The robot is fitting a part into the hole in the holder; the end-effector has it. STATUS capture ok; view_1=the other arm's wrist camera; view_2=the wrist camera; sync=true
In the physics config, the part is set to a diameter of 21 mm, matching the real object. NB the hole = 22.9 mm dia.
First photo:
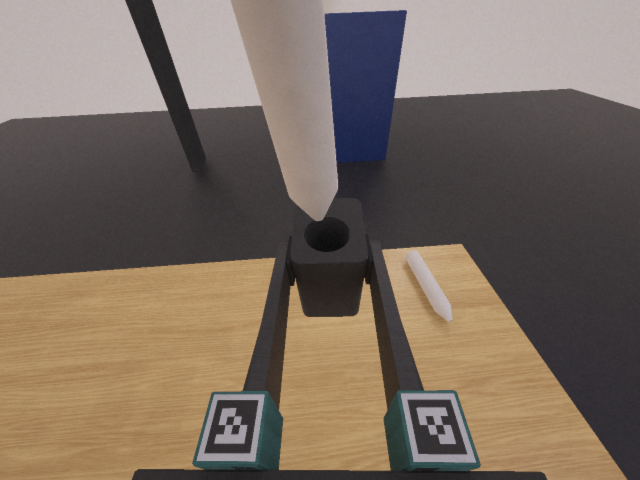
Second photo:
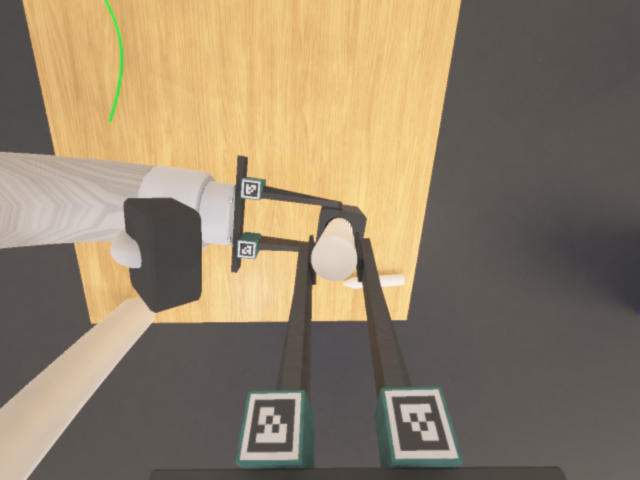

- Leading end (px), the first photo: (318, 216)
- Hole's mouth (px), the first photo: (327, 233)
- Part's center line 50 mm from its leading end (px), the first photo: (299, 114)
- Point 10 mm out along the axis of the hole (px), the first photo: (326, 219)
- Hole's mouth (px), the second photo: (336, 229)
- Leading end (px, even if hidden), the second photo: (339, 228)
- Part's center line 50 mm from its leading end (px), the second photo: (338, 237)
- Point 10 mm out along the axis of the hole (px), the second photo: (336, 232)
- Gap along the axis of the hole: 0.99 cm
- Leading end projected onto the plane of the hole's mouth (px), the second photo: (339, 225)
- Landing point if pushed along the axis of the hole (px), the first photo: (319, 230)

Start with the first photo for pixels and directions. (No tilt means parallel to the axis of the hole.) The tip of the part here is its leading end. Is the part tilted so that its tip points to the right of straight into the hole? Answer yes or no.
yes

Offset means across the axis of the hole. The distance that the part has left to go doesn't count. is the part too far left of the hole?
yes

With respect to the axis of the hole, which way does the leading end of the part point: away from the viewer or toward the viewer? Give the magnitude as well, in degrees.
Away, 4°

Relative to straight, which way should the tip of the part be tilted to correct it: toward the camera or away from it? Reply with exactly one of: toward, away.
toward

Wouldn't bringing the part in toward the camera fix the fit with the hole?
Yes

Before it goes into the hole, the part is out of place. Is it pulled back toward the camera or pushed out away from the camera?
Pushed out

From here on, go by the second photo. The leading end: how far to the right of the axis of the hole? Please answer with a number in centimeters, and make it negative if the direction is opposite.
0.24

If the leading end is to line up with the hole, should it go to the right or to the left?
Left
